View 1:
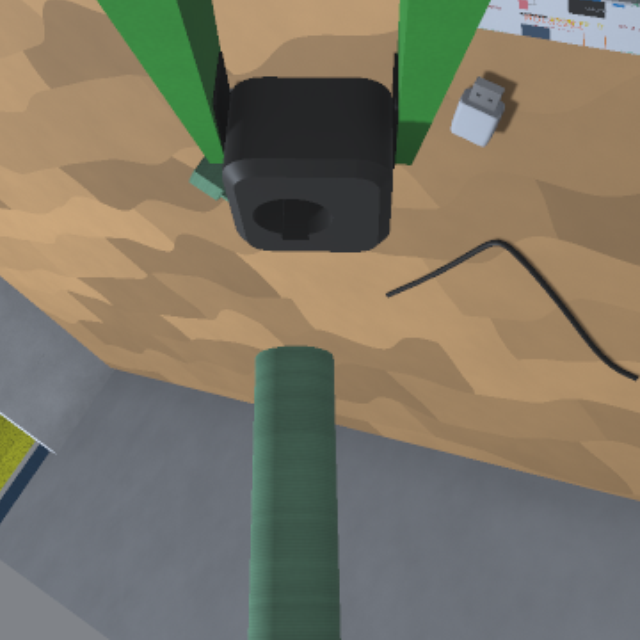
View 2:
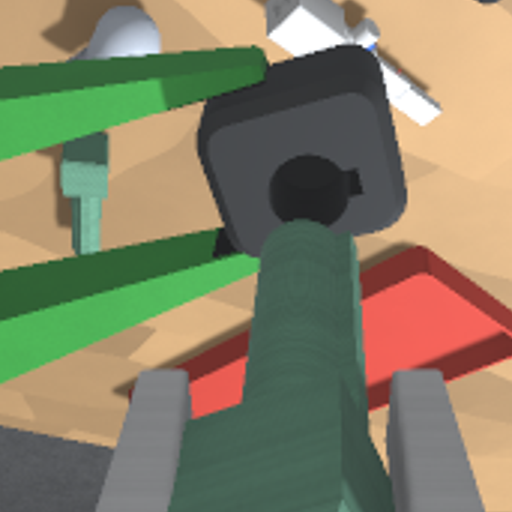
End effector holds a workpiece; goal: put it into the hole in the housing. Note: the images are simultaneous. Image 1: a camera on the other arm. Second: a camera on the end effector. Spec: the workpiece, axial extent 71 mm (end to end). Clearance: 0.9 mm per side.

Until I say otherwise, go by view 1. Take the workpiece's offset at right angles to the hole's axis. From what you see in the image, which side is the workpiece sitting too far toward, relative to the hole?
The right
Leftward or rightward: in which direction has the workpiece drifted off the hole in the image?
Rightward
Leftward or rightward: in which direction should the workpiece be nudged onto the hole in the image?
Leftward
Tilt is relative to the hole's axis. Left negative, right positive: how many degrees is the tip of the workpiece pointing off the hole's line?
-3°
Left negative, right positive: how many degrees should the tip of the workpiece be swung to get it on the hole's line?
3°
